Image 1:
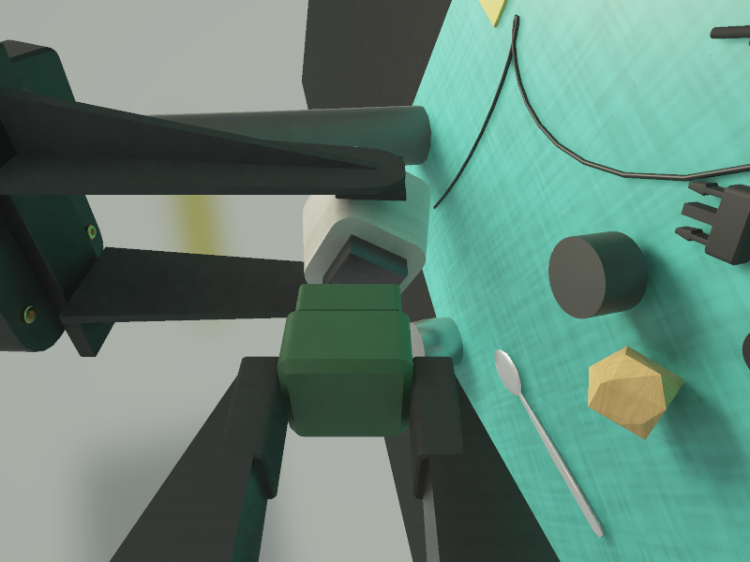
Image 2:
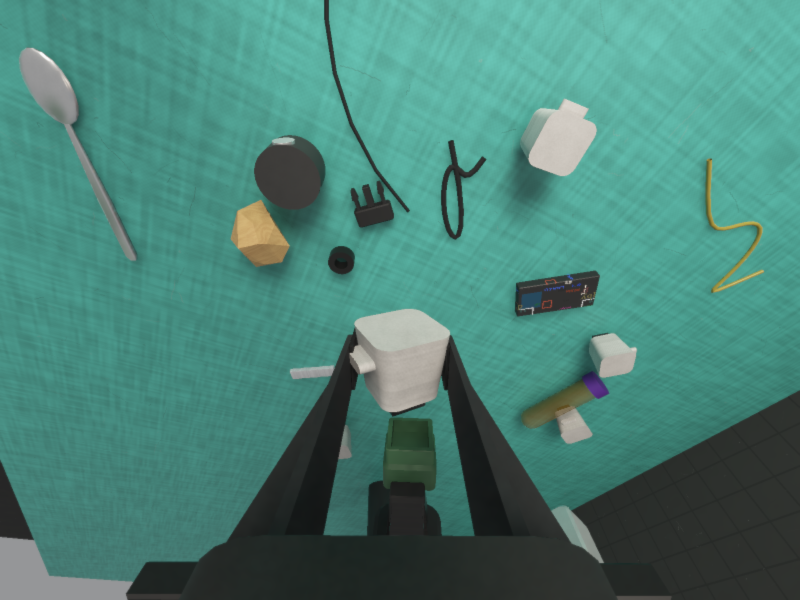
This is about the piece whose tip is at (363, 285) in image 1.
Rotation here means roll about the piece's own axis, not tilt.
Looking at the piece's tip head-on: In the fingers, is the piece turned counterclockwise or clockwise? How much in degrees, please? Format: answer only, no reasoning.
Clockwise, 27°
